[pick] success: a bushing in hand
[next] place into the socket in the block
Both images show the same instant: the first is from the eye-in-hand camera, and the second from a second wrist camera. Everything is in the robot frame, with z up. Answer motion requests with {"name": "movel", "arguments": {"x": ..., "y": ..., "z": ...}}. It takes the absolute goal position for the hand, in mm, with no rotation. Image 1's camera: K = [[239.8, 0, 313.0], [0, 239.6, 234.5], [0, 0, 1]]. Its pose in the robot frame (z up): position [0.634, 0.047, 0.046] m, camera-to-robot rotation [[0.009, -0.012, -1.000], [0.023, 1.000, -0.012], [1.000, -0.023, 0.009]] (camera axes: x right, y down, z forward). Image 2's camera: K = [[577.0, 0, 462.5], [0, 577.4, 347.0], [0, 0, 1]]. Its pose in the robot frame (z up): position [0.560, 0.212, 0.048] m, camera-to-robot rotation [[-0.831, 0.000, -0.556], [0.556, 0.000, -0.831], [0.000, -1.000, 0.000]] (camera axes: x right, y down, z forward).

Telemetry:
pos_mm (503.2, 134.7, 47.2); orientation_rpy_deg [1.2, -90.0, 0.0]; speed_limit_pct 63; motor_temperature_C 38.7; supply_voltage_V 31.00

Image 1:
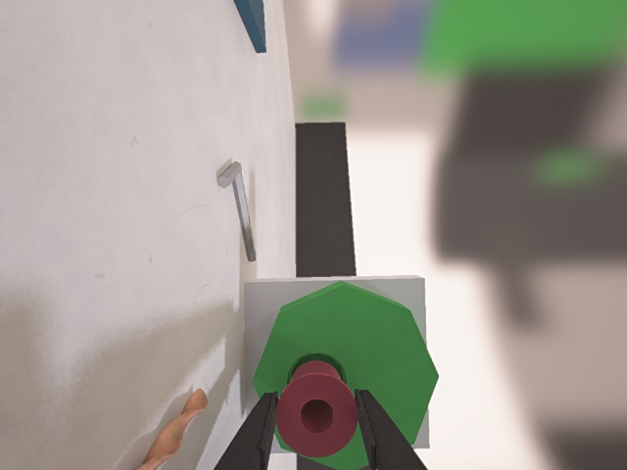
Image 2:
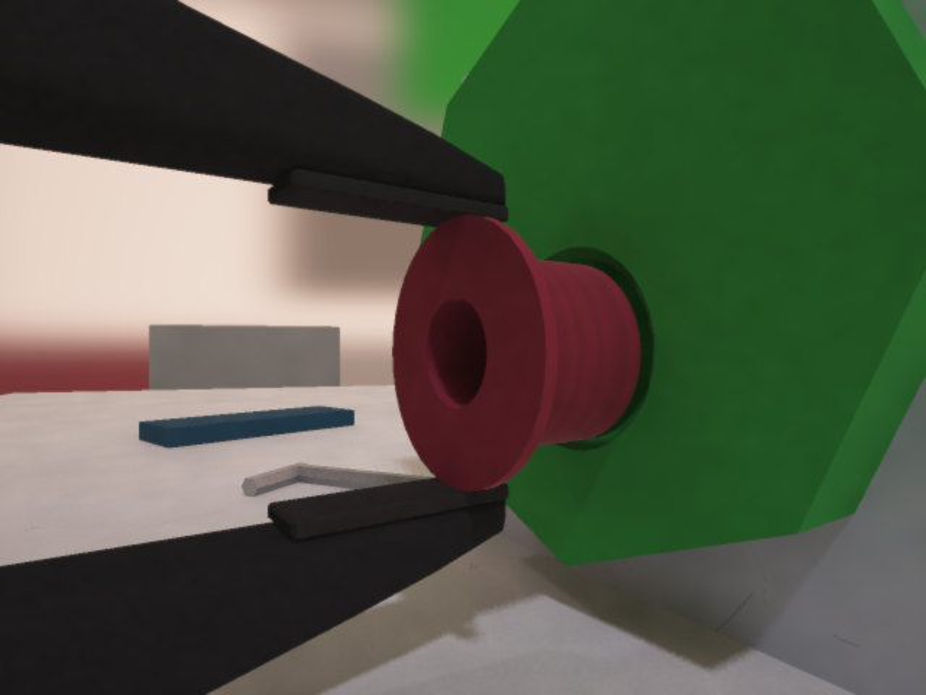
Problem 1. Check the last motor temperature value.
38.7 C

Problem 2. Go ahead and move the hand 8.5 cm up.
{"name": "movel", "arguments": {"x": 503.2, "y": 134.7, "z": 132.2}}

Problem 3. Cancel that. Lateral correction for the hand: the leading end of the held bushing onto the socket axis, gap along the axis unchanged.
{"name": "movel", "arguments": {"x": 503.2, "y": 133.2, "z": 47.8}}
